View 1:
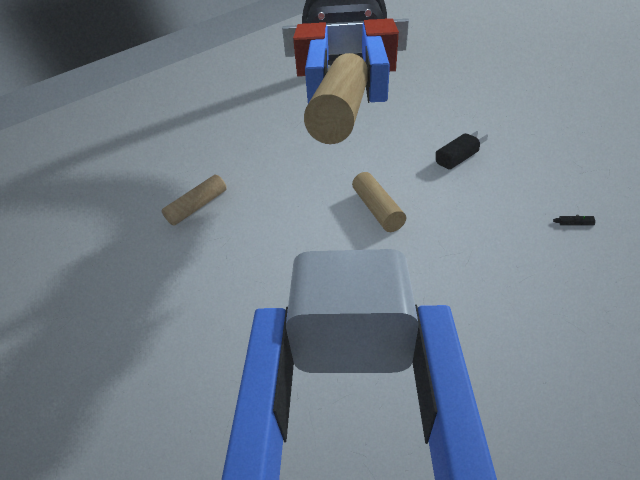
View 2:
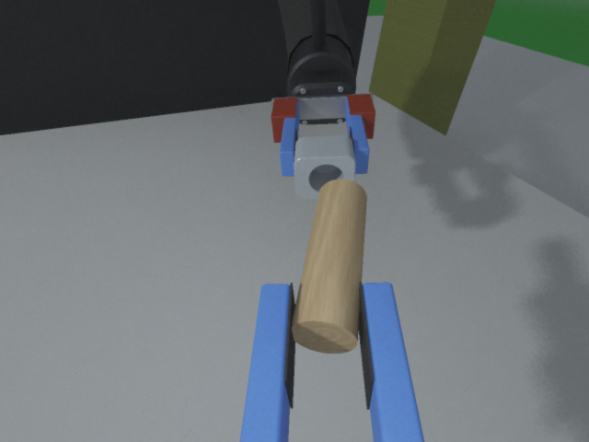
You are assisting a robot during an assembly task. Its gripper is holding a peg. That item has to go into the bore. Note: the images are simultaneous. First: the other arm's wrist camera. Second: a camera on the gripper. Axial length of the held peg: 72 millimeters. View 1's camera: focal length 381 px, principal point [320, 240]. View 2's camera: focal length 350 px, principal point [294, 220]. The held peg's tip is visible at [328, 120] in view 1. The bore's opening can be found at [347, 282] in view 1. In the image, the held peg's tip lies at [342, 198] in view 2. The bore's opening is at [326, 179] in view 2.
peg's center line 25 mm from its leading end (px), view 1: [337, 101]
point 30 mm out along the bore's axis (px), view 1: [346, 231]
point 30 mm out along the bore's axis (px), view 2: [327, 207]
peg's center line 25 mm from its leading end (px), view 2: [337, 236]
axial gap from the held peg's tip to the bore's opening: 66.0 mm
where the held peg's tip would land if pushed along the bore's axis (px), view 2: [336, 131]
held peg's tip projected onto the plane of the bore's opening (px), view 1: [325, 209]
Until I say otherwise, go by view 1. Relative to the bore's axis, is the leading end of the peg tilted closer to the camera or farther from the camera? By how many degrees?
3° closer
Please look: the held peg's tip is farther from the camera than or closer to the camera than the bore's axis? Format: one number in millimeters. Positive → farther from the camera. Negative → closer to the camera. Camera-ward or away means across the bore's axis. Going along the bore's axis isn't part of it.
-35.3
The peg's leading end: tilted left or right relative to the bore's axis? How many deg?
9° left
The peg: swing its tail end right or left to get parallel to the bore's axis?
left
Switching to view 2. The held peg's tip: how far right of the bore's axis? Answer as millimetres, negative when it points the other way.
8.4
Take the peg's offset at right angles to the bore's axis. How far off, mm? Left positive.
-8.4 mm
